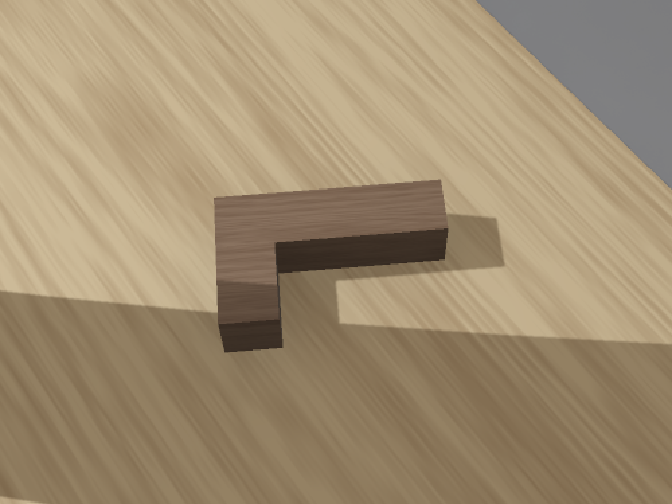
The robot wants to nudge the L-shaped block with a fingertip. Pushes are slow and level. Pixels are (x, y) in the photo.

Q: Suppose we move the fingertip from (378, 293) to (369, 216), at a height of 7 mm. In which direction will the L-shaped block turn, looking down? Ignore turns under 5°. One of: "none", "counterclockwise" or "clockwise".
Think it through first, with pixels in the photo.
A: In the photo, it goes mostly up.
The center of mass is at (309, 247). Projected to the push's height, it's at (310, 254).
The push's line passes right of the center of mass.
Pushing up, right of the center of mass, turns it counterclockwise.
Answer: counterclockwise
